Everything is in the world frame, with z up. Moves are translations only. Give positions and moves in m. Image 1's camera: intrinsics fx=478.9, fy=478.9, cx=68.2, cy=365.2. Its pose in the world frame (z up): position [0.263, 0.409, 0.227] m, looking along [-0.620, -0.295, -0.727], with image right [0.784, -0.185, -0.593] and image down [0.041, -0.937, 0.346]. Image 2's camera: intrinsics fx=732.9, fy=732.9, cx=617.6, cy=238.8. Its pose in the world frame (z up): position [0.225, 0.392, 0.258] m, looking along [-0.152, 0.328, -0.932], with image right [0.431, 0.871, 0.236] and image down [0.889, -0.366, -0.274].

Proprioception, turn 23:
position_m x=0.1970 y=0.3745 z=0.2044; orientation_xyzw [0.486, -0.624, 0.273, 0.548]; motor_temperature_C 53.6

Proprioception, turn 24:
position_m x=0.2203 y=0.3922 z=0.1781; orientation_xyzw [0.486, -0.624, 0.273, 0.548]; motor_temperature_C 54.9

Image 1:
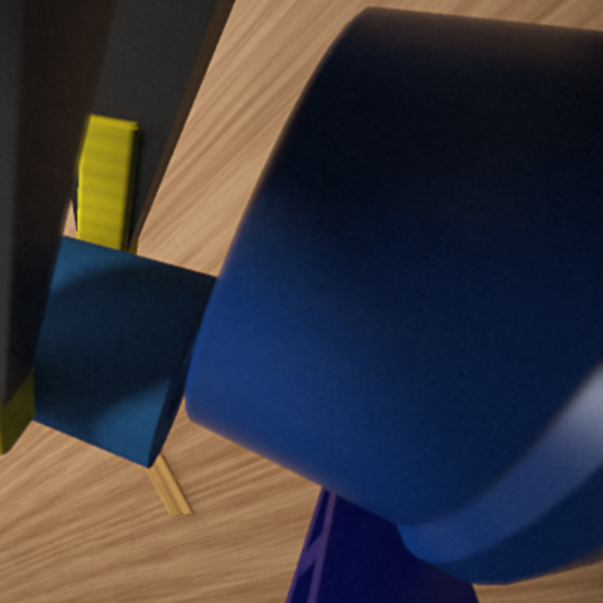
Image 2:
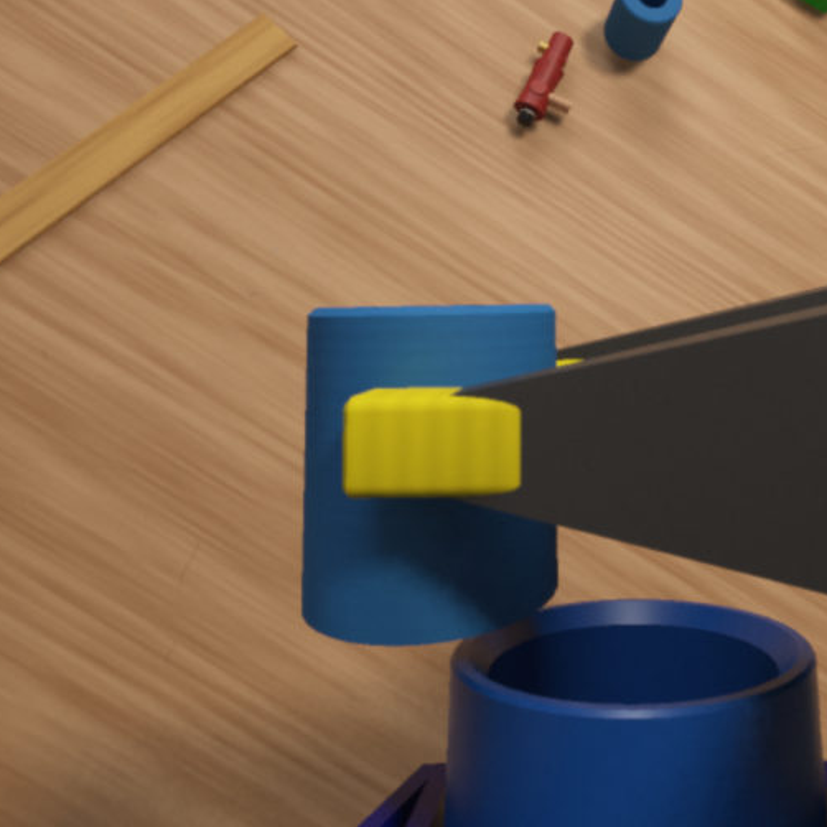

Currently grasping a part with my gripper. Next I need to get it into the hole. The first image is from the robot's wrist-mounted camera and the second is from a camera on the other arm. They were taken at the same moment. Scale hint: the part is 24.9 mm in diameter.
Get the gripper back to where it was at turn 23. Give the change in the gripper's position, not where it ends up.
x=-0.0233 y=-0.0177 z=0.0263
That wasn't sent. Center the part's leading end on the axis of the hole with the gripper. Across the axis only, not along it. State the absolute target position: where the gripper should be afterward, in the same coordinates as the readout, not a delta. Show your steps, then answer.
Now at x=0.2203 y=0.3922 z=0.1781
Move by x=0.0083 y=0.0173 z=0.0053
x: 0.2203 + 0.0083 = 0.2286
y: 0.3922 + 0.0173 = 0.4095
z: 0.1781 + 0.0053 = 0.1834
Final answer: x=0.2286 y=0.4095 z=0.1834
